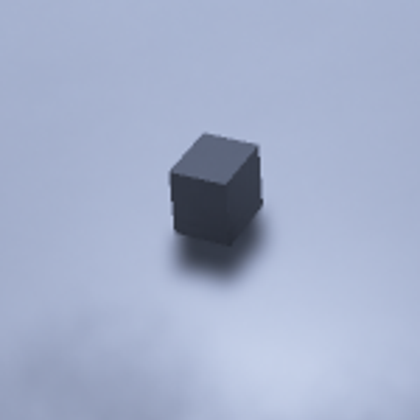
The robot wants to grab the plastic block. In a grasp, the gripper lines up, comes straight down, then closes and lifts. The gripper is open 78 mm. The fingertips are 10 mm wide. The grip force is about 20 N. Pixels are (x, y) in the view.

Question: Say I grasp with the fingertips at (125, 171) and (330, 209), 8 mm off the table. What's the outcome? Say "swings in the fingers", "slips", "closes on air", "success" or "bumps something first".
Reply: success
